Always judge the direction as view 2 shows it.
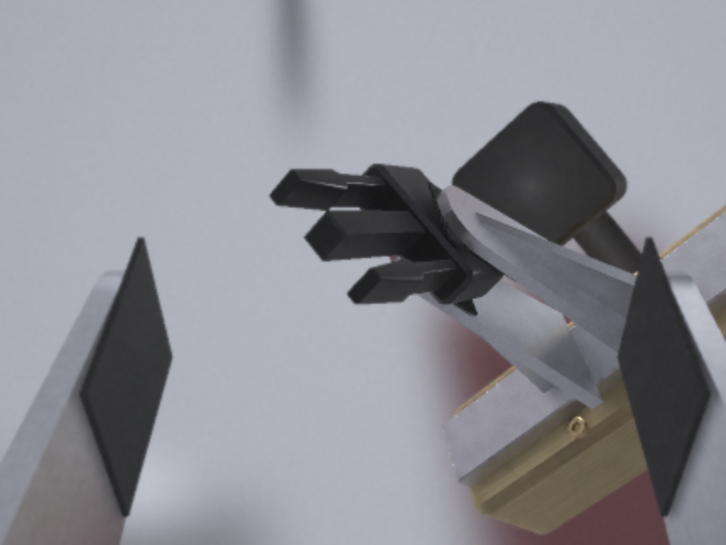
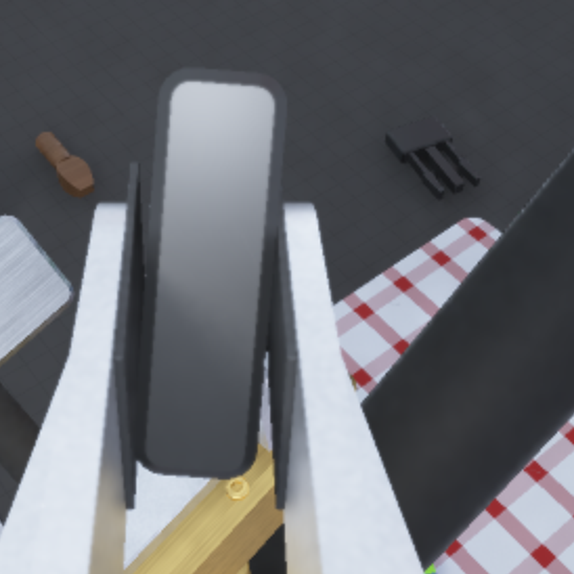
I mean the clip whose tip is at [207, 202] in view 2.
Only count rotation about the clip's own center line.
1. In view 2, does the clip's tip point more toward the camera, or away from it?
Away

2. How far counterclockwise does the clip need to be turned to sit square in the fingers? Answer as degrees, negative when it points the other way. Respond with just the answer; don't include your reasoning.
4

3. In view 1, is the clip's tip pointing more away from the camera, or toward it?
Toward
